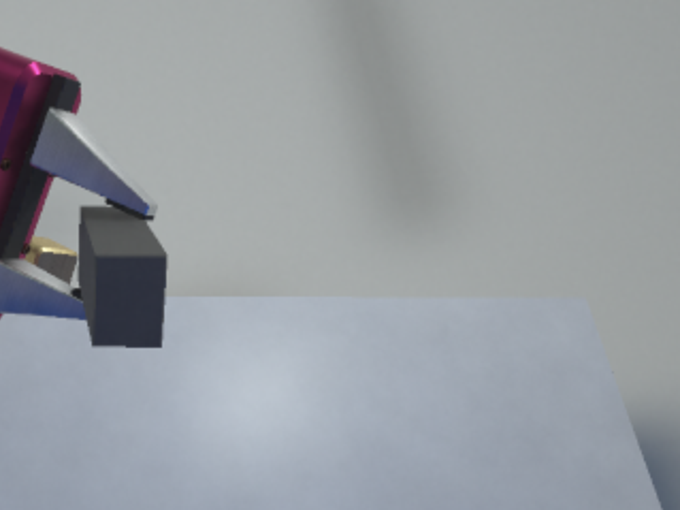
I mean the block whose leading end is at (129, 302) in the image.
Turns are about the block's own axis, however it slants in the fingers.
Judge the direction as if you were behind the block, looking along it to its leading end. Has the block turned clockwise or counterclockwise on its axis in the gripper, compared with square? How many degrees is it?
19° clockwise

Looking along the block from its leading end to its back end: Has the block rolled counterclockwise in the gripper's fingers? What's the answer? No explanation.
yes

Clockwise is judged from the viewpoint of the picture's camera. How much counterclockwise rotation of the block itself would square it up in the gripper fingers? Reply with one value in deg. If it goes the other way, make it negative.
-19

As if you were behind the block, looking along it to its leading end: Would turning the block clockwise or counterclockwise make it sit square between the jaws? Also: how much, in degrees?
19° counterclockwise
